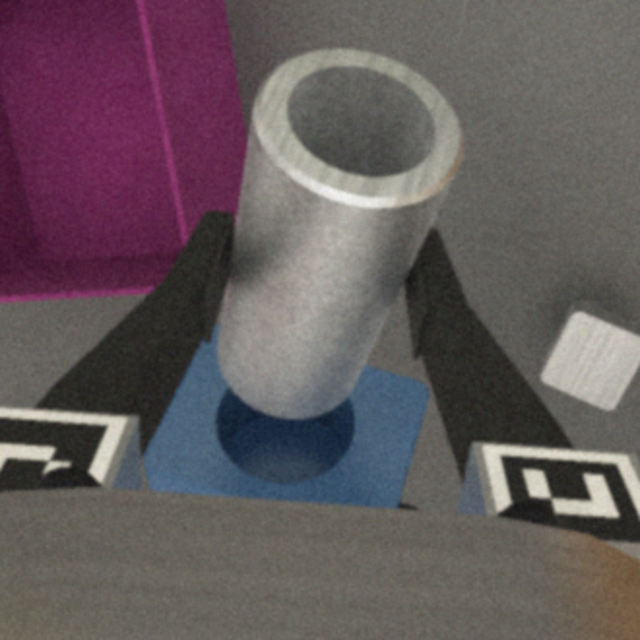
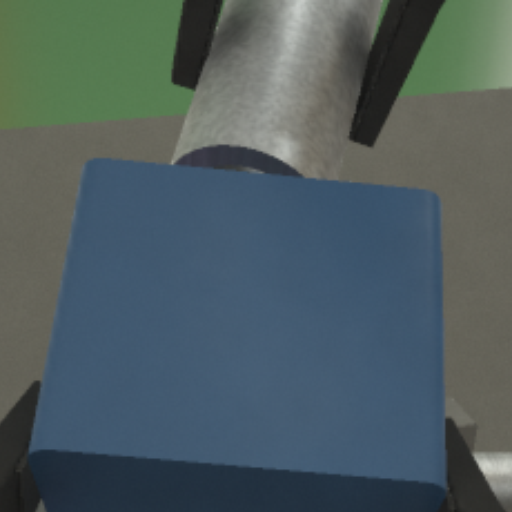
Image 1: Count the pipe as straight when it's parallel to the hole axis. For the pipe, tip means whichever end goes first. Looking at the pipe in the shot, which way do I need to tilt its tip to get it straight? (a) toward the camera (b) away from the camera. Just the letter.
a
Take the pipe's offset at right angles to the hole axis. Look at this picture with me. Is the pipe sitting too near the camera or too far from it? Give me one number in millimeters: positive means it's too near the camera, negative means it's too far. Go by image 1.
-5.9 mm
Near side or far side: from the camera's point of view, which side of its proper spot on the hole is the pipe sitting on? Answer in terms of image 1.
Far side
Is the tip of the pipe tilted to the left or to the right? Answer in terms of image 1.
The tip is tilted to the left.
